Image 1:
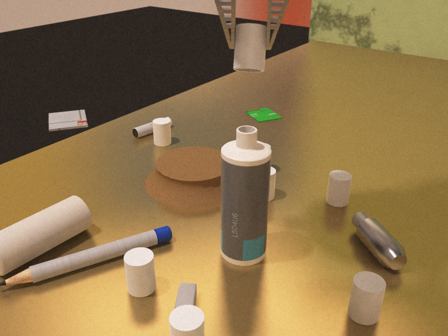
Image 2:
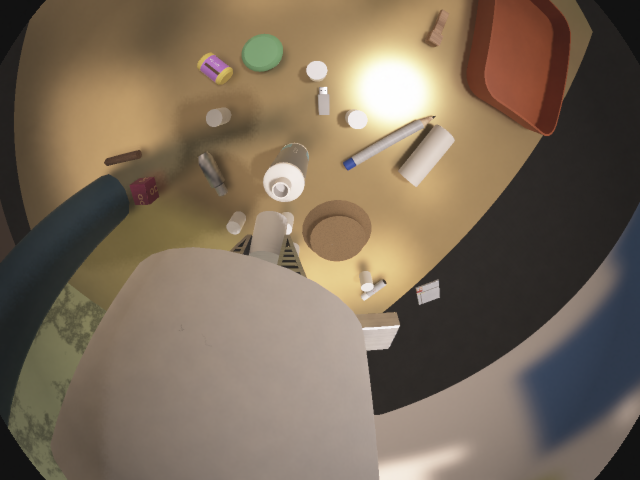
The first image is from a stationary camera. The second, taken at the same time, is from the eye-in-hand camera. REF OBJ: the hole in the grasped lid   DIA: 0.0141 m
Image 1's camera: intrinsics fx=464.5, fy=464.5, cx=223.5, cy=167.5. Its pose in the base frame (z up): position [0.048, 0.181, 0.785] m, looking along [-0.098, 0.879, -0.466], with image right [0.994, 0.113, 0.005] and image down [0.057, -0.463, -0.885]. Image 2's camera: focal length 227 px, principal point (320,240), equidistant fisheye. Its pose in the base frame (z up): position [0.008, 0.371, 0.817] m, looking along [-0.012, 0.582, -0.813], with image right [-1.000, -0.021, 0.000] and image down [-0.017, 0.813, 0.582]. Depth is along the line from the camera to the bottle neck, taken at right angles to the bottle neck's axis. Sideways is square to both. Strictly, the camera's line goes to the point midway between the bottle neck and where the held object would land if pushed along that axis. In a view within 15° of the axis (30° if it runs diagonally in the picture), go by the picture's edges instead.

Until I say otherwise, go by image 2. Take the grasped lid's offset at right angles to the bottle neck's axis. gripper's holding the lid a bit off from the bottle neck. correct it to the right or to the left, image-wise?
to the left

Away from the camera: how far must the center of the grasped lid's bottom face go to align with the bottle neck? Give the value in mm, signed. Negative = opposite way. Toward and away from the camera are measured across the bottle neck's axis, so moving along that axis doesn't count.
-2.5

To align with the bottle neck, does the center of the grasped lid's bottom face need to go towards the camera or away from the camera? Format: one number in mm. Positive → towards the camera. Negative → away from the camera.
2.5

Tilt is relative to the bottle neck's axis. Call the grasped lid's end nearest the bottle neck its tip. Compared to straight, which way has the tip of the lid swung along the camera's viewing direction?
Toward the camera

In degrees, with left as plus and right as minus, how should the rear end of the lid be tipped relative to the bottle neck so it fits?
+7.9°
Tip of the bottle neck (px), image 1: (246,129)
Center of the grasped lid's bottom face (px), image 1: (248,70)
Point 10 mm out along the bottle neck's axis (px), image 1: (247,113)
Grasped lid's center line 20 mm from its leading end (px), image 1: (251,33)
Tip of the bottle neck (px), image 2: (280,190)
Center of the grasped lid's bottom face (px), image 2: (271,220)
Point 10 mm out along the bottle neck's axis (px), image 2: (278,196)
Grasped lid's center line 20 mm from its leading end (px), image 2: (266,253)
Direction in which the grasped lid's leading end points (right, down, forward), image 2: [0.02, -0.85, 0.52]
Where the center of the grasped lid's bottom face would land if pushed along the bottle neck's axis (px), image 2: (281,194)
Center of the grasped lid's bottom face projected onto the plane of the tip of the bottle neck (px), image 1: (247,127)

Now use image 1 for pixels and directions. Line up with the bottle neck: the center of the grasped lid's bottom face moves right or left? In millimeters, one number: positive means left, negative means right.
0.0

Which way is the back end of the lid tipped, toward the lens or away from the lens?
Away from the lens

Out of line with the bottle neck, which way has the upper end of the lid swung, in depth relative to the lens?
Away from the lens
